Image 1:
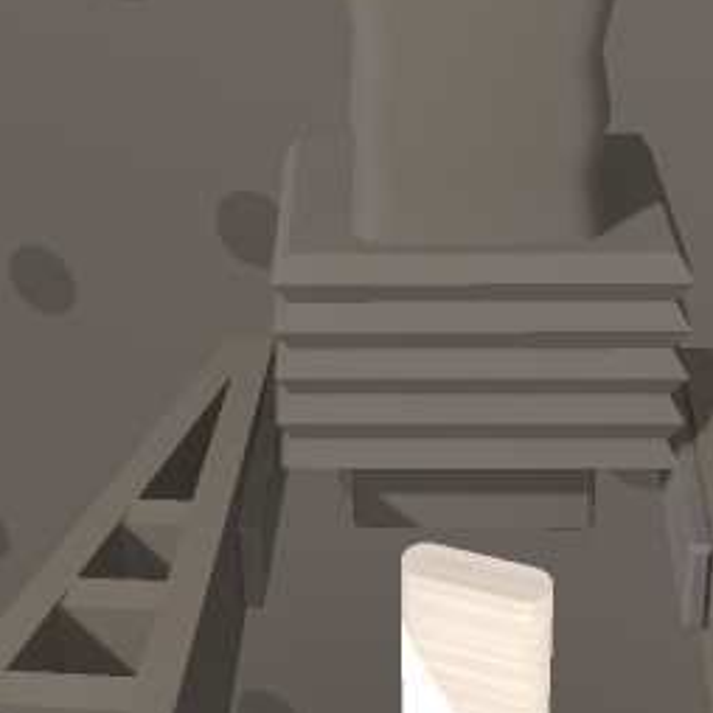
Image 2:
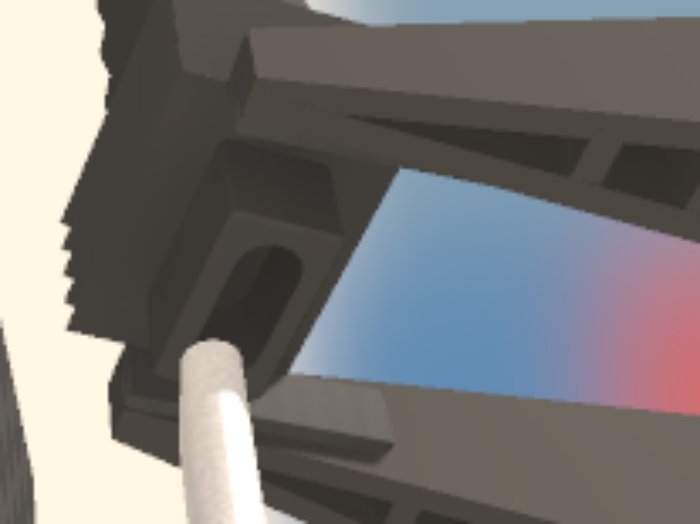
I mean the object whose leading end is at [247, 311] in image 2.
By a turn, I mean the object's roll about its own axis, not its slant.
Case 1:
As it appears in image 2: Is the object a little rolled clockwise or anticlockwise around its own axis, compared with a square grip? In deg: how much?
3° clockwise
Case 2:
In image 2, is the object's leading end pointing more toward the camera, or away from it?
toward
